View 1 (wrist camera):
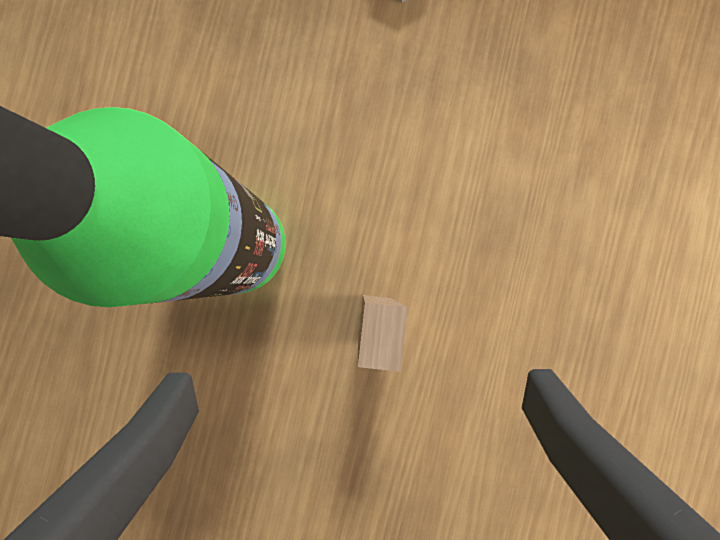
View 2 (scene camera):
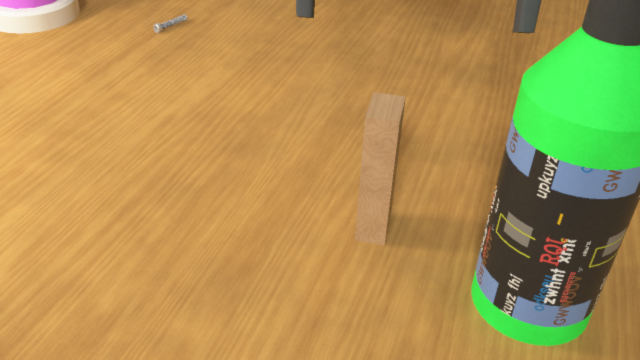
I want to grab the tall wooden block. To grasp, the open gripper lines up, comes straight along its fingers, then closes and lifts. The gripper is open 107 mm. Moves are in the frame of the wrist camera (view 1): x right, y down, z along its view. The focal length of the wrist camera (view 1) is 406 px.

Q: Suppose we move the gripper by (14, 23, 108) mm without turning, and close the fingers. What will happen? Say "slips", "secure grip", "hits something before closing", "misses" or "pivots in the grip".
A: misses
